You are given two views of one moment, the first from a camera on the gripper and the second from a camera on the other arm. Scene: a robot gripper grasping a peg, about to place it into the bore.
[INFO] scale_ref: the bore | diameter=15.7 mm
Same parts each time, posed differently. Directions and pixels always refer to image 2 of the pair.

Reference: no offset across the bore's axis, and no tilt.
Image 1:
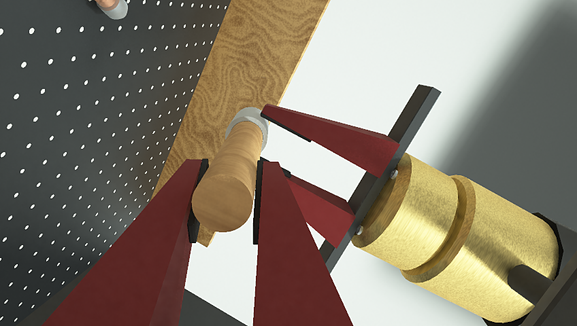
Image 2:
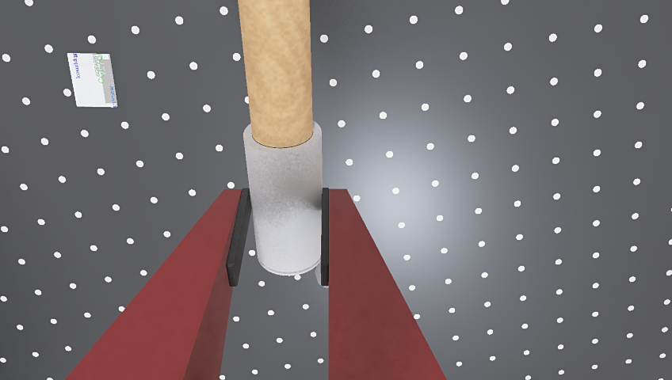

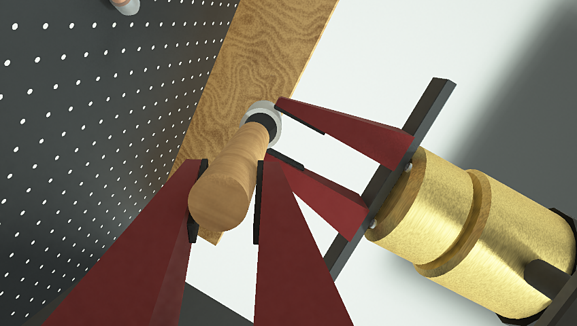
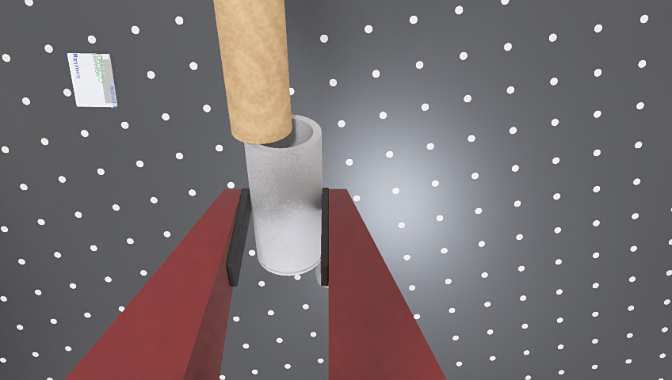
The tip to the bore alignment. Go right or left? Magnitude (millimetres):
5 mm right
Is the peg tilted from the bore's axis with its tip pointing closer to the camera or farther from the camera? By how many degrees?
1 deg closer
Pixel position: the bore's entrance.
[282, 132]

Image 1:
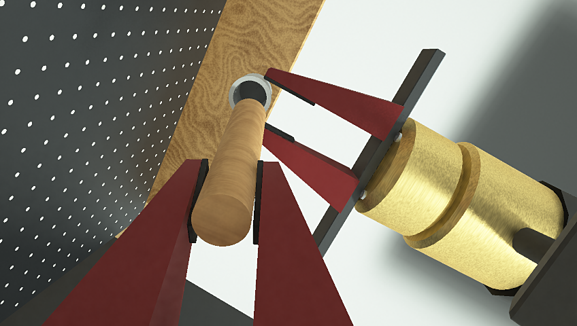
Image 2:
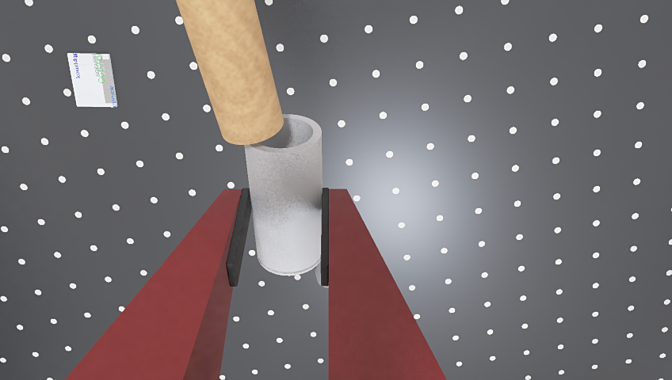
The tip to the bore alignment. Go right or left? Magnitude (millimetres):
7 mm right
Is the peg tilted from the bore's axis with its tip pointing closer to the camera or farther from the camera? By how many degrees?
2 deg farther
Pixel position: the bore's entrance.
[282, 132]

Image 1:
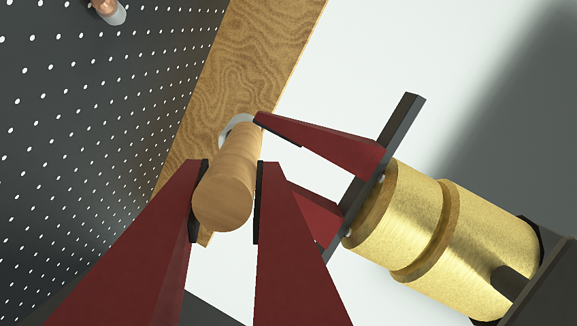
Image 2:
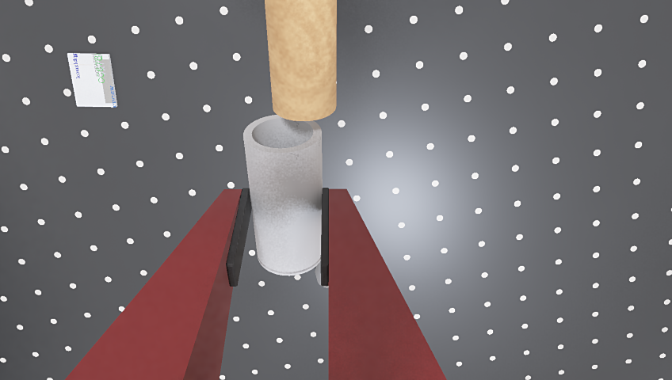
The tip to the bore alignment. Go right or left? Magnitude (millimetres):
6 mm left
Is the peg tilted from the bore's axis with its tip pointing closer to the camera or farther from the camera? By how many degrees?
0 deg
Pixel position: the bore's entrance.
[282, 132]
